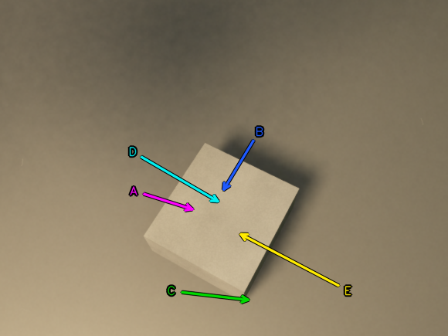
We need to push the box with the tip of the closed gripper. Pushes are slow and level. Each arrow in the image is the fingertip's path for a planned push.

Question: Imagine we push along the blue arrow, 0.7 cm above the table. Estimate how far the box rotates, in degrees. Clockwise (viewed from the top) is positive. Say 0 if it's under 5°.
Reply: -23
